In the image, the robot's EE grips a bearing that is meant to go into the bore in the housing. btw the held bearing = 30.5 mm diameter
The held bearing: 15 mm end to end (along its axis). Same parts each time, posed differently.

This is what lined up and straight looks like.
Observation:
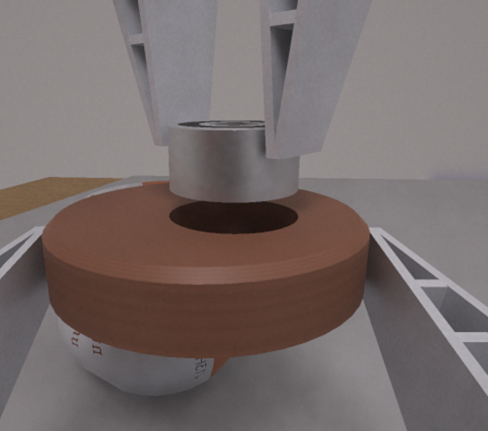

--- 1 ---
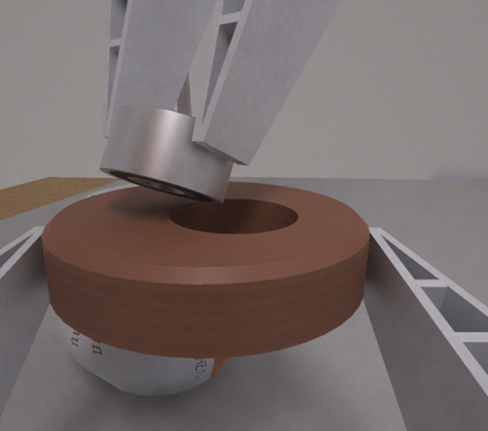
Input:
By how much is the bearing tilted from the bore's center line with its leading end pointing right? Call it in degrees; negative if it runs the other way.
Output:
-16
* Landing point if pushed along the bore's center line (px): (163, 213)
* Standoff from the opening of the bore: 6.5 mm

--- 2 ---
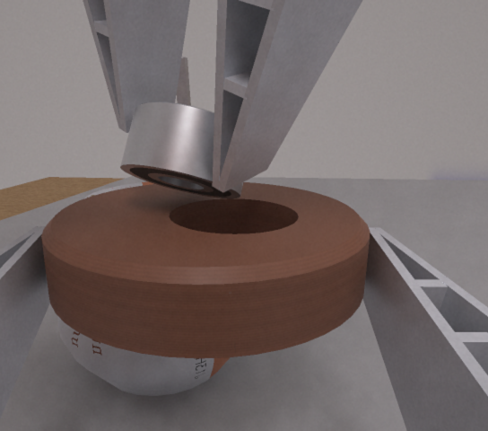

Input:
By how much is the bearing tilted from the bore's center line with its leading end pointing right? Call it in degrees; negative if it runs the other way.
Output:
-14
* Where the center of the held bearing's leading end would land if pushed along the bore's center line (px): (181, 209)
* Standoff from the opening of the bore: 6.8 mm

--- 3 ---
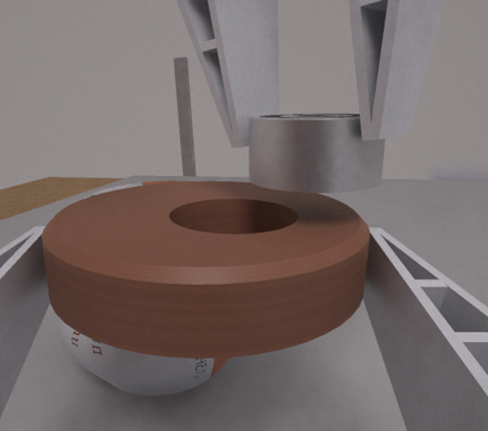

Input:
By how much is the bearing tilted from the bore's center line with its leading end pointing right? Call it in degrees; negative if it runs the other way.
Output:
+1
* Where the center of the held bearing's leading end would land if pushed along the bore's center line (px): (311, 213)
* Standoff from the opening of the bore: 8.4 mm

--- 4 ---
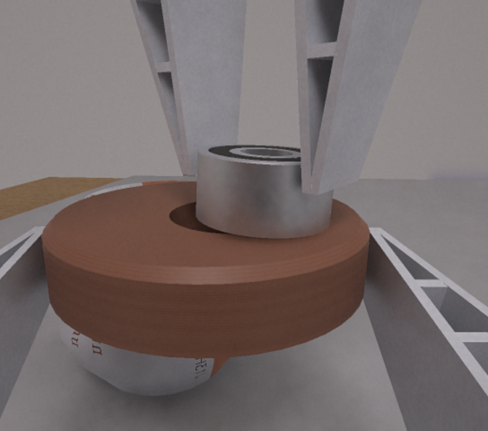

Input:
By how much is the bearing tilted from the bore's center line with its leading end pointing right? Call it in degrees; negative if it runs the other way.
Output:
-3
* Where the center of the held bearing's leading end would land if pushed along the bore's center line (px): (261, 219)
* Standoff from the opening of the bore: 0.8 mm

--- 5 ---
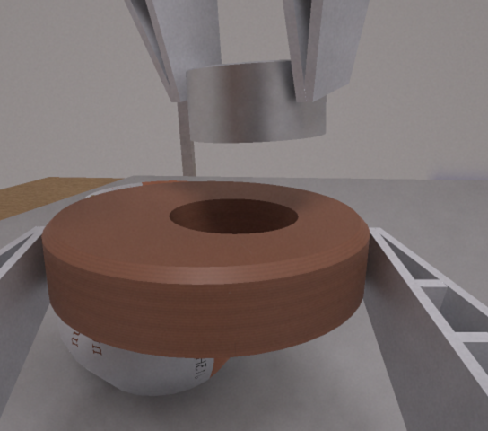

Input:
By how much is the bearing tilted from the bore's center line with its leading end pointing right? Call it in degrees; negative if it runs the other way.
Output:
+3
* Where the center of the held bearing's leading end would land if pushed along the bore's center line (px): (255, 215)
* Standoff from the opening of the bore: 19.0 mm

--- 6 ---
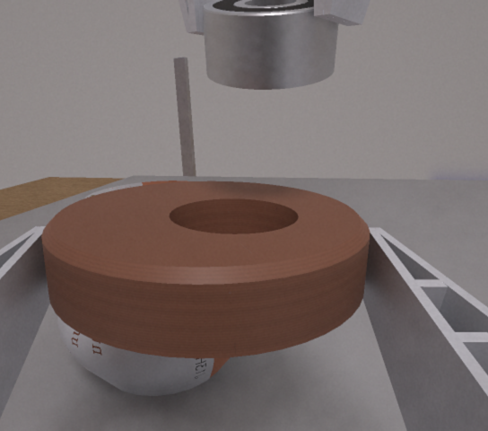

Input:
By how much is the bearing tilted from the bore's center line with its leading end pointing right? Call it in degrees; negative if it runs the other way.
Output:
+2
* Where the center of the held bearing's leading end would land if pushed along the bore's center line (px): (265, 204)
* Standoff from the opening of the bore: 33.8 mm

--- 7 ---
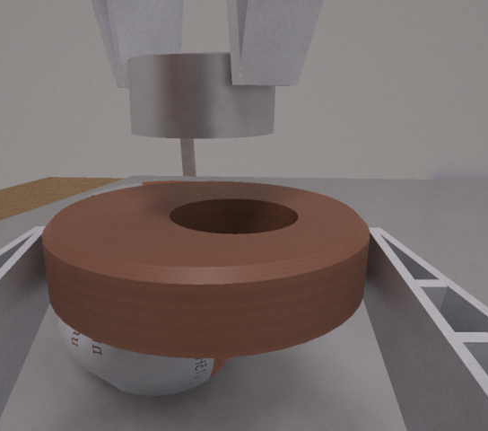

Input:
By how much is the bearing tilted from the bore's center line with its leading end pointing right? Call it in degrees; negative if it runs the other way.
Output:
0
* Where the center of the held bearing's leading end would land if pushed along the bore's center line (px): (204, 221)
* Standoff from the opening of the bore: 20.3 mm
